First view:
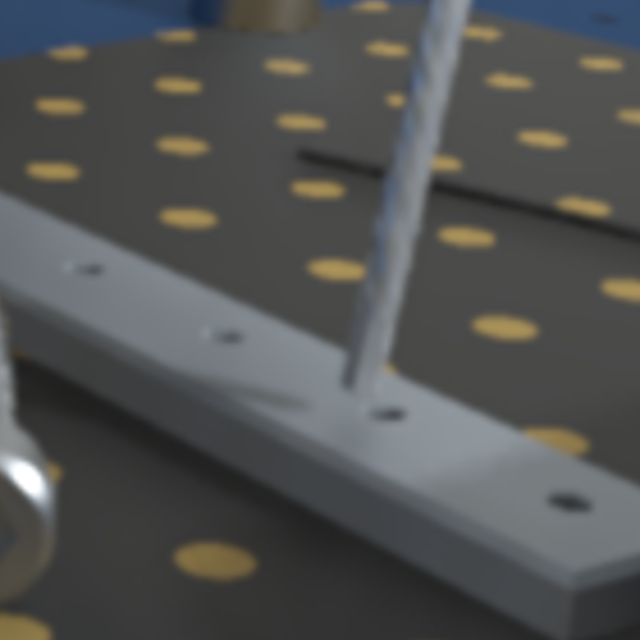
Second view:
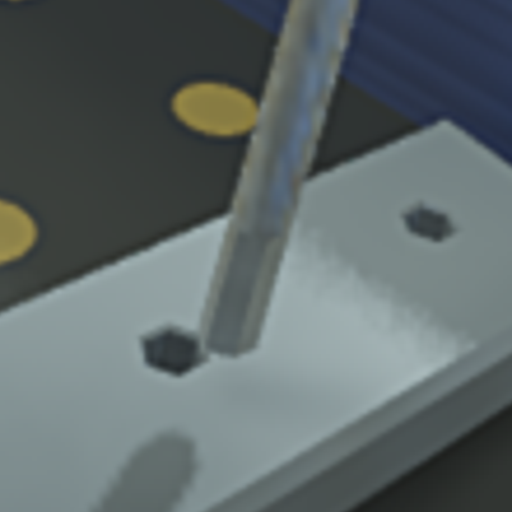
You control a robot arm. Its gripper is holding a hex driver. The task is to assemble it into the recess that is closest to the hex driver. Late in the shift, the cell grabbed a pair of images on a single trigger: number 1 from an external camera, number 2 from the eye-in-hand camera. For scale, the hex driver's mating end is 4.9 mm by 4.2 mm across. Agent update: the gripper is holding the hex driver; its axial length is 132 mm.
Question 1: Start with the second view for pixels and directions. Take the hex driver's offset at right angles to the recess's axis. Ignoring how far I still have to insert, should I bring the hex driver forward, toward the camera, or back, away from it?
I should bring it back.
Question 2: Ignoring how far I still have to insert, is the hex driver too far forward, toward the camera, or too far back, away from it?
It's too far forward.
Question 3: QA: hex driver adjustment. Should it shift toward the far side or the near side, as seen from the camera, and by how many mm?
Far side, 2.9 mm
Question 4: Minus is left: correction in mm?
-3.7 mm
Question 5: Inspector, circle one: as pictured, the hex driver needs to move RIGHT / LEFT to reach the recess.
Left
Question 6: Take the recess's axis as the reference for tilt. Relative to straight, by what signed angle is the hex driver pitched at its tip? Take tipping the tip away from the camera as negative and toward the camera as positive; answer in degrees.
+7°
